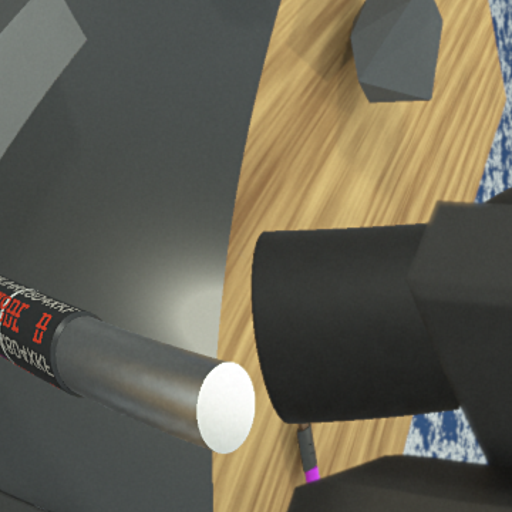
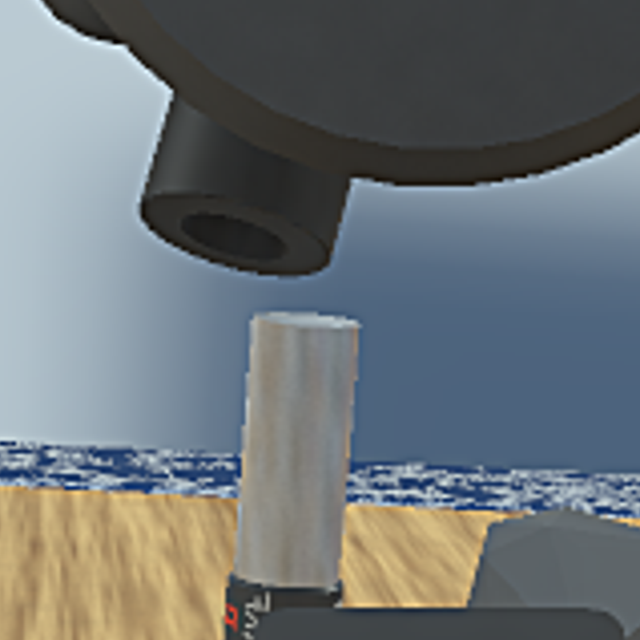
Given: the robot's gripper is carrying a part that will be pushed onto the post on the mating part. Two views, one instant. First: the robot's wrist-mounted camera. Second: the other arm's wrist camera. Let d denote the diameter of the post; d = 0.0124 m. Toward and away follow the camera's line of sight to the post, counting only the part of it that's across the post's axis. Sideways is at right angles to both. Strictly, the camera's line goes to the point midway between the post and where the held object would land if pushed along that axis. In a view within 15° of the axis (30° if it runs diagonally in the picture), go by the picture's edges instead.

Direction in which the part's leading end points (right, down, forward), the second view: [-0.23, 0.90, -0.36]
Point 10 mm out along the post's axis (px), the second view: (313, 233)
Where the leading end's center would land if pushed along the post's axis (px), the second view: (228, 306)
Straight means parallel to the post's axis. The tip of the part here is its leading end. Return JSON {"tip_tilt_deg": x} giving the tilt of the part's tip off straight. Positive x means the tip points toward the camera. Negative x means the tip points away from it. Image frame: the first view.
{"tip_tilt_deg": 22}
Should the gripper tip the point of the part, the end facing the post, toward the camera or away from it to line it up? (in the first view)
Away from it
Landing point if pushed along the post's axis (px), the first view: (223, 316)
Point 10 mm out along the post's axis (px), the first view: (290, 426)
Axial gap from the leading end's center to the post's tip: 8 mm
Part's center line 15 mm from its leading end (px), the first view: (393, 321)
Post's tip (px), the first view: (227, 408)
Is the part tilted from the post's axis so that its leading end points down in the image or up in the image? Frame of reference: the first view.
Down
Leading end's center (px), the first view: (273, 327)
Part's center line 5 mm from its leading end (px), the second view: (244, 198)
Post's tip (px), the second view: (306, 319)
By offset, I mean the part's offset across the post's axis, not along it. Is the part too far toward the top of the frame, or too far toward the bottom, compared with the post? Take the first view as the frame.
Too far toward the top
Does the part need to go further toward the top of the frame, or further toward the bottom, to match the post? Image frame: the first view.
Further toward the bottom
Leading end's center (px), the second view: (234, 237)
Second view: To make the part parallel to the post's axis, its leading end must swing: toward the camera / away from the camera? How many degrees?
Away, 24°
